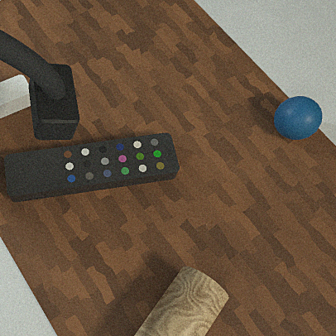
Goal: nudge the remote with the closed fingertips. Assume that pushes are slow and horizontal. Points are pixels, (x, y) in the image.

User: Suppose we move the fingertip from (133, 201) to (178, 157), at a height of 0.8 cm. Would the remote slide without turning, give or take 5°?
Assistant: No
